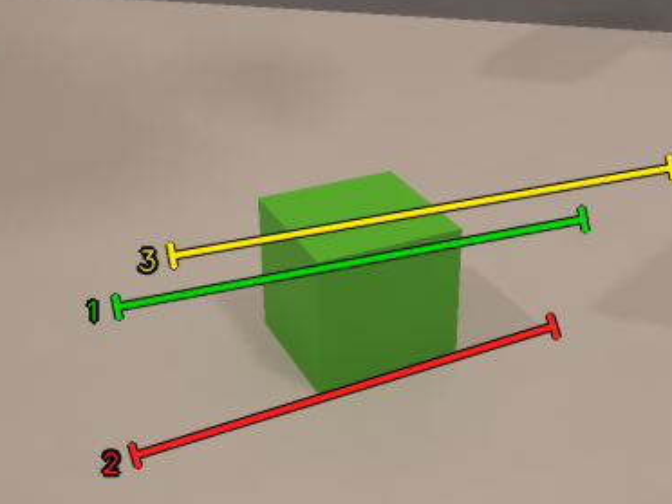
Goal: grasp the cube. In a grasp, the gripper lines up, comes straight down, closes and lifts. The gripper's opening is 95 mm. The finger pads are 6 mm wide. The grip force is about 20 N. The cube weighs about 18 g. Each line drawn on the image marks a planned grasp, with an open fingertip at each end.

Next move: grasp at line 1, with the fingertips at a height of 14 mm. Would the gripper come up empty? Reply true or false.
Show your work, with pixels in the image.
Open fingertips: [117, 307] and [583, 219]
Way in: clear.
The fingers overlap it by 14 mm from their tips.
Width at the pads: 27 mm
Once gripped, the pads press on it head-on.
Weight: about 18 g
Center of mass: [357, 279], 6 mm horizontally from the middle of where it's gripped
The pads can hold that.
Answer: false
